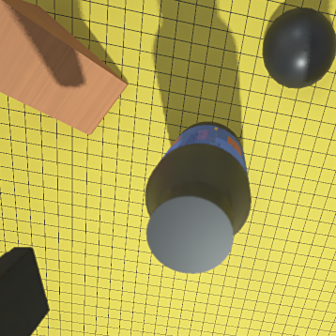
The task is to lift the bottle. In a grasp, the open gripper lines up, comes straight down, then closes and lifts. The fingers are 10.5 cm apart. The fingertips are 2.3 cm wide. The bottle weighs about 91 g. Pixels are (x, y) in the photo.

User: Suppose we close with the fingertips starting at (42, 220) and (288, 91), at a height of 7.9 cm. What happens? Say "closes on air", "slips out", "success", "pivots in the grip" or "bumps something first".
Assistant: slips out
